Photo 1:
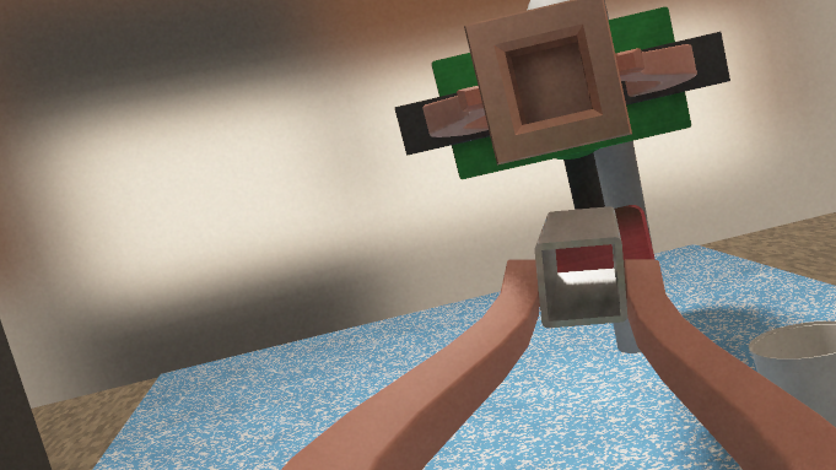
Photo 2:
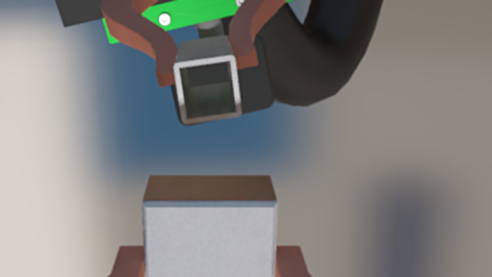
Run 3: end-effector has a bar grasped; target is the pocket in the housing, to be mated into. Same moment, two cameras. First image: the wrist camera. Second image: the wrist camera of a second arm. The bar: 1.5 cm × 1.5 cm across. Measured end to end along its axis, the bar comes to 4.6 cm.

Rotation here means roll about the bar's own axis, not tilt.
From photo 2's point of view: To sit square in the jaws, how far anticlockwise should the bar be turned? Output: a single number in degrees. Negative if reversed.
5
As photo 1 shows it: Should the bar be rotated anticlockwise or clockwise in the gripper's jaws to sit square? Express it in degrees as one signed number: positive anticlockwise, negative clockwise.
-5
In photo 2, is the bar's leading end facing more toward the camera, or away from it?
toward
